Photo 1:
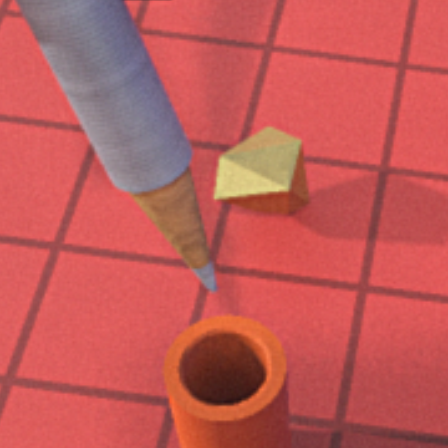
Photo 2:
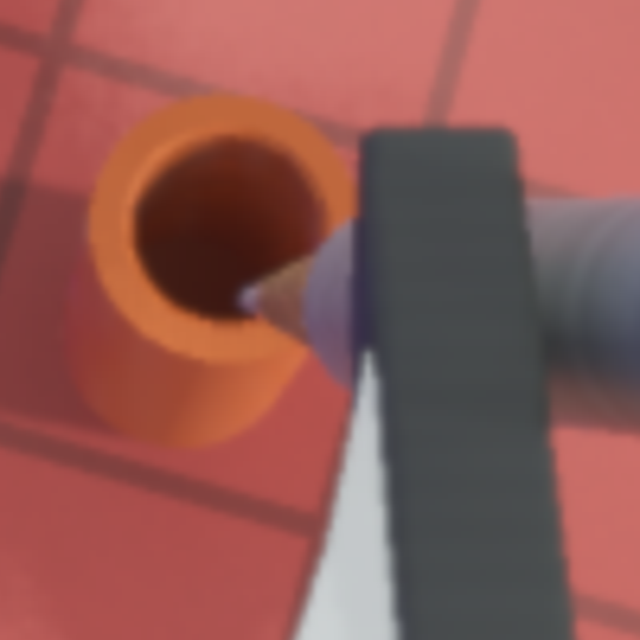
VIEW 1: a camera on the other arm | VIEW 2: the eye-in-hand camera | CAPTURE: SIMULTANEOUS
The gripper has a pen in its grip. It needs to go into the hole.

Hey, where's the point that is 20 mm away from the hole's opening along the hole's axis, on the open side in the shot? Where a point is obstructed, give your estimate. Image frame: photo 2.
(262, 147)
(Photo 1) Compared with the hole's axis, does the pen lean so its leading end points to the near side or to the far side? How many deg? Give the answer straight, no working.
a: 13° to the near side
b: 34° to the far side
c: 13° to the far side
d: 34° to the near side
a
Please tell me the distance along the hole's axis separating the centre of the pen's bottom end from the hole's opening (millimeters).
9.6 mm
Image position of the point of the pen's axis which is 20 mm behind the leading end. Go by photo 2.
(379, 305)
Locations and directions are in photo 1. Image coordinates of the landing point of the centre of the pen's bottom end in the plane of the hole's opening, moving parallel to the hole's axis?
(219, 327)
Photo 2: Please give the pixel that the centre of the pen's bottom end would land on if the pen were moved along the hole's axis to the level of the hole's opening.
(232, 330)
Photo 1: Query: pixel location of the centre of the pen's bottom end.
(214, 289)
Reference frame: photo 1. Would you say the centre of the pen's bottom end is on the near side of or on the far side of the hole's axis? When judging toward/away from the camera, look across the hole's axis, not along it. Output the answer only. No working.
Far side
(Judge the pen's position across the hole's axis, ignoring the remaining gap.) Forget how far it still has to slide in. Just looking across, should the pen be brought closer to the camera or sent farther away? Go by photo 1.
closer
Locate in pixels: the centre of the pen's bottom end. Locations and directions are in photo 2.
(249, 299)
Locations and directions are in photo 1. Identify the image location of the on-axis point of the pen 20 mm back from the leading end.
(159, 179)
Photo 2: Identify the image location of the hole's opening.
(226, 226)
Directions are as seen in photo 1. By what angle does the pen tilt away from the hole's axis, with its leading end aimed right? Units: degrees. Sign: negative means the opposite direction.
+13
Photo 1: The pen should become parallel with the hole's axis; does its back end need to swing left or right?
Right
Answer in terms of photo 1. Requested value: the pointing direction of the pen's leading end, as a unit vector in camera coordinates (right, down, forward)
[0.20, 0.66, 0.72]
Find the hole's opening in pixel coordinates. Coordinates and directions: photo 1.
(225, 366)
